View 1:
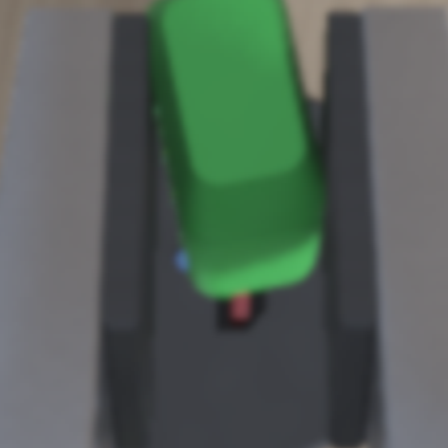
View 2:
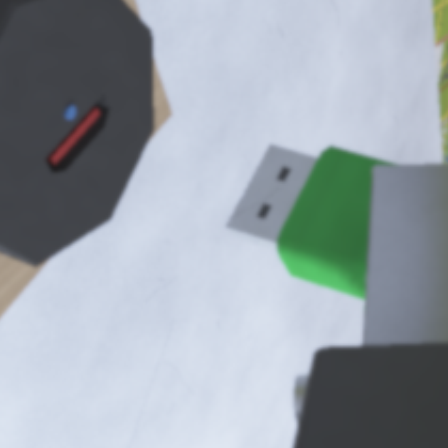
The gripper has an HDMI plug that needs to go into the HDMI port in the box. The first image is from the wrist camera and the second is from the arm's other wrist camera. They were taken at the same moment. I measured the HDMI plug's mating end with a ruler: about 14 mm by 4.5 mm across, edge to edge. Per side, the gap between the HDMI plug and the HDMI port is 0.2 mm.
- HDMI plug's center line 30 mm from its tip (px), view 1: [233, 113]
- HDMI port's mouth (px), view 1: [241, 260]
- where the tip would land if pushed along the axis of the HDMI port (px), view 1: [223, 260]
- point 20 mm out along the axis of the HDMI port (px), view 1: [250, 225]
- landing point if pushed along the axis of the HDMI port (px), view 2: [76, 129]
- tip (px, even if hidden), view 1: [235, 205]
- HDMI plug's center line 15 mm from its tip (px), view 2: [347, 221]
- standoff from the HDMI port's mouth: 30.0 mm
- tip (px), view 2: [251, 192]

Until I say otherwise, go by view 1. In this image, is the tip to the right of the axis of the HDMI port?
no

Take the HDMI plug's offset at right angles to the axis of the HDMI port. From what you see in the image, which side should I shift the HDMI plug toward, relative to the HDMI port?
The right

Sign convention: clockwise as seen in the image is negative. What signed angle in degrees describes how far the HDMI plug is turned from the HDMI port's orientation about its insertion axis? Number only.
11

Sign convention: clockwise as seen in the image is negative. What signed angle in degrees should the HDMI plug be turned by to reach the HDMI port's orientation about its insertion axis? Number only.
-11

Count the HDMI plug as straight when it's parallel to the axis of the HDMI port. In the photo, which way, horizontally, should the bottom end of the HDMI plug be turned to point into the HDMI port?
Left

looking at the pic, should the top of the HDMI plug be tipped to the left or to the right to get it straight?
right
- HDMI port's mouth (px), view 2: [80, 137]
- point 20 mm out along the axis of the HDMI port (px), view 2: [194, 178]
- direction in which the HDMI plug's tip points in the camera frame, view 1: [0.00, 0.21, 0.98]

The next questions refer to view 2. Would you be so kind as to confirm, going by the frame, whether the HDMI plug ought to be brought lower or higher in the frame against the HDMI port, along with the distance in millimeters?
Lower, 0.9 mm

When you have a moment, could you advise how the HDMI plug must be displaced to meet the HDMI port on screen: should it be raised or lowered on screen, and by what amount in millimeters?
Lowered, 0.9 mm

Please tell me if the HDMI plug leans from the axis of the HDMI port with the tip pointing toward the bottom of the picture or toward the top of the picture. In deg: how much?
down, 3 degrees
